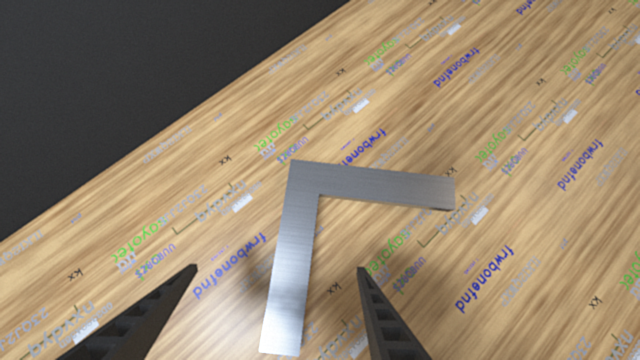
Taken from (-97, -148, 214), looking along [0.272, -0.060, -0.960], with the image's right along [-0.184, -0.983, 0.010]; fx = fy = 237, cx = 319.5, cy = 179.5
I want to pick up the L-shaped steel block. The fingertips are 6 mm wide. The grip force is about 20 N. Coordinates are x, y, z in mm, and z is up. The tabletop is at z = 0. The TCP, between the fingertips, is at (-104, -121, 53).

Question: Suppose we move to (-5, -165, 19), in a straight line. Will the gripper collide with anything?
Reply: No.

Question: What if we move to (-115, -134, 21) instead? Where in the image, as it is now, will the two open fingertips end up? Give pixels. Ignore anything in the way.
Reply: (237, 275) and (370, 277)

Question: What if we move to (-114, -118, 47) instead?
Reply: (199, 282) and (354, 285)

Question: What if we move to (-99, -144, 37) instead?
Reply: (242, 251) and (383, 254)

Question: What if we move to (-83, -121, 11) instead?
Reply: (221, 236) and (342, 238)
